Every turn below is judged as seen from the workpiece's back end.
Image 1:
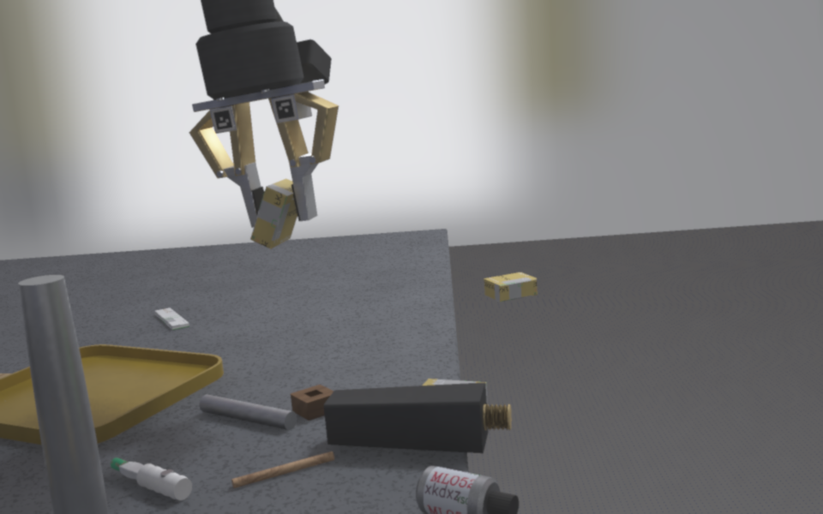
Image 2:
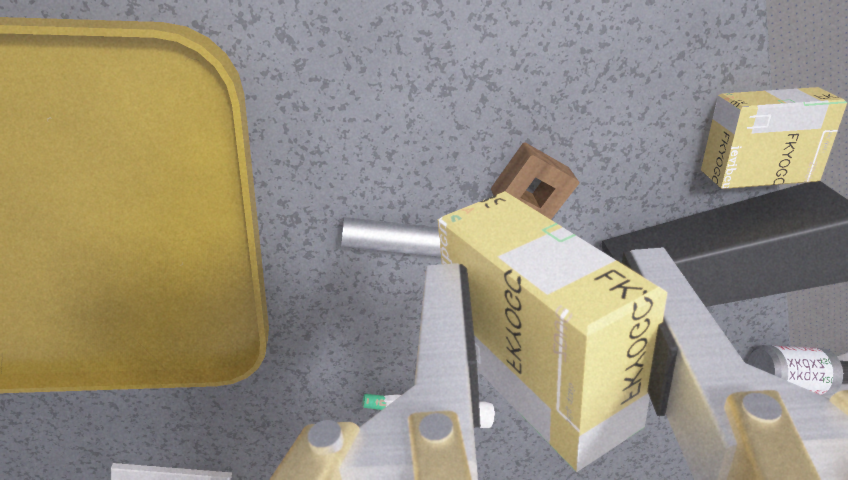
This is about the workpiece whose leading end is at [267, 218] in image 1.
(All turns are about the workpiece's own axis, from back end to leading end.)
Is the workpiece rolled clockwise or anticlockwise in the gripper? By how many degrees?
anticlockwise, 31°
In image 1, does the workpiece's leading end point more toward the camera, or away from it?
toward
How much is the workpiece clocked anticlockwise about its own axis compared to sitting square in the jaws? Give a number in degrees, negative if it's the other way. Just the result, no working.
31
